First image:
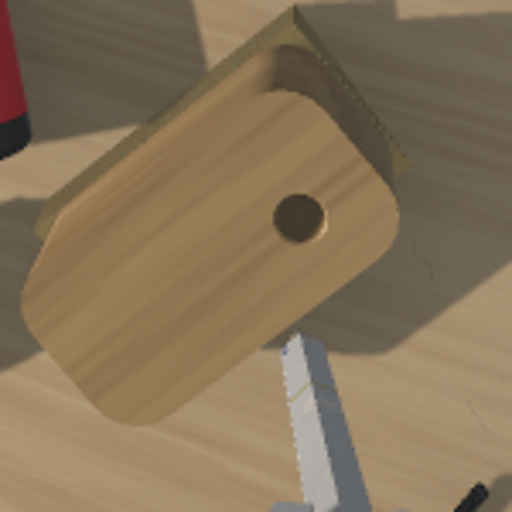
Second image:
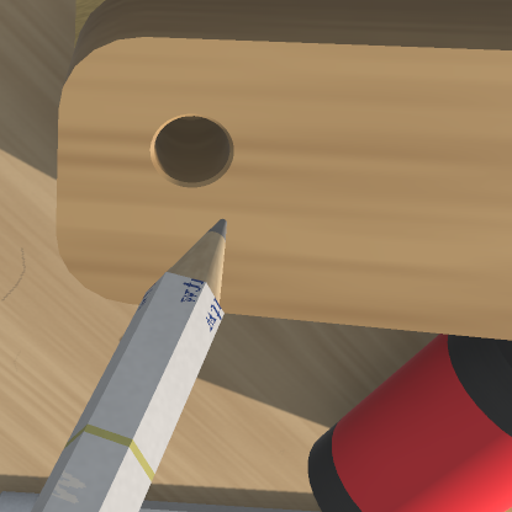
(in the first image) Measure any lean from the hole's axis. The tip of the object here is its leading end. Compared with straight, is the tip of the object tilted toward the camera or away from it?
The tip is tilted 19° away from the camera.

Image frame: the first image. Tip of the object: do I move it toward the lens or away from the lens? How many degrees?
Toward the lens, 19°

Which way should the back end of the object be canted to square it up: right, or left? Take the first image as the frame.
It should be canted left.

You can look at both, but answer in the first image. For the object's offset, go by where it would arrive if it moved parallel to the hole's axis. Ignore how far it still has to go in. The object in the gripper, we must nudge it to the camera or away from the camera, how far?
To the camera, 4.4 mm.

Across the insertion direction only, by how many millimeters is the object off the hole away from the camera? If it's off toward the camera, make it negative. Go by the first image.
+4.4 mm

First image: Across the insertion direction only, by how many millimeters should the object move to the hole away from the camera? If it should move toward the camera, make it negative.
-4.4 mm
